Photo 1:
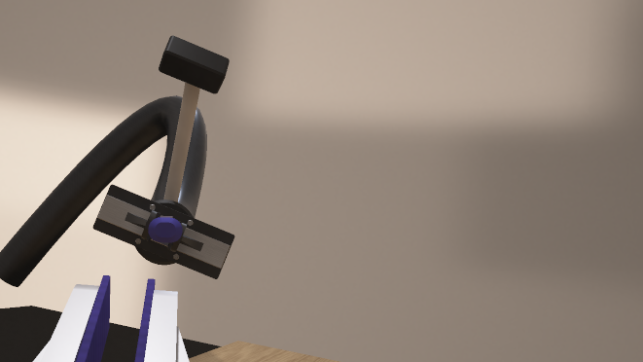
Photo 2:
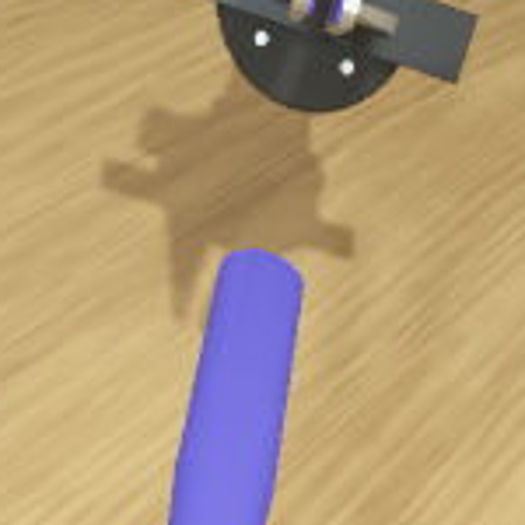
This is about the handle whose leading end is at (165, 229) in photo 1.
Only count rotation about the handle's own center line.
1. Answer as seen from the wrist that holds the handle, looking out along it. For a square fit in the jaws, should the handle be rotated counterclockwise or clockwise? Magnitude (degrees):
20° counterclockwise
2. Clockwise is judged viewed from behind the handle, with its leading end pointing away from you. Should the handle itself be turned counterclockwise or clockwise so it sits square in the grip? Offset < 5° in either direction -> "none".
Counterclockwise
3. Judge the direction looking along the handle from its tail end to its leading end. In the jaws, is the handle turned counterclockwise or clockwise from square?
Clockwise
